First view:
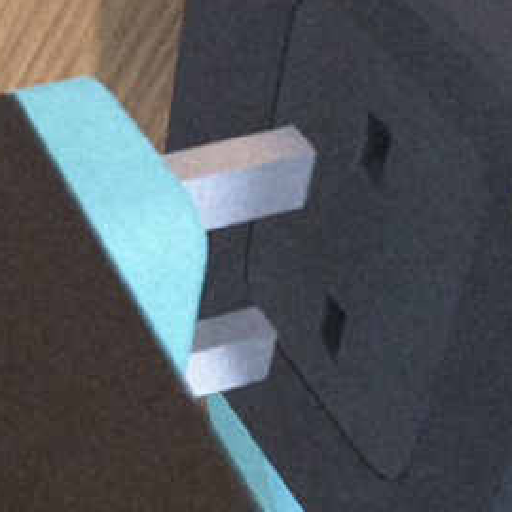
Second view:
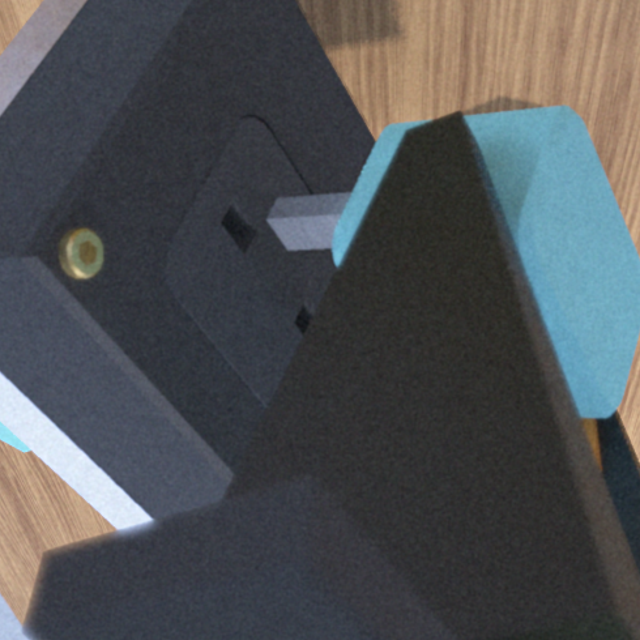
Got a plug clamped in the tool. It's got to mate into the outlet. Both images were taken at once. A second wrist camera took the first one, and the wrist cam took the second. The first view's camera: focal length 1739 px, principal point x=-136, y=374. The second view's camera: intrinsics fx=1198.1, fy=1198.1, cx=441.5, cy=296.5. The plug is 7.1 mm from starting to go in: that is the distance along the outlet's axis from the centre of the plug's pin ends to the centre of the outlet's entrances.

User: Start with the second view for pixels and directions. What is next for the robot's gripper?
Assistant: It's lined up and straight, so slide it straight in.
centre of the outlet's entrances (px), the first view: x=349, y=241
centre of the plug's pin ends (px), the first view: x=283, y=257
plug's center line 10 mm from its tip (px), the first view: x=188, y=280
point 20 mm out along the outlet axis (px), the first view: x=160, y=288
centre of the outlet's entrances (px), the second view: x=275, y=278
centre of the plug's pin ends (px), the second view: x=315, y=276
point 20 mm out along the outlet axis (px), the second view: x=391, y=274
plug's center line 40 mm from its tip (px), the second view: x=570, y=267
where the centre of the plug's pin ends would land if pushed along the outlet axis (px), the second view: x=276, y=277
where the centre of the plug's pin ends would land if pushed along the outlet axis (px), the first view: x=348, y=241
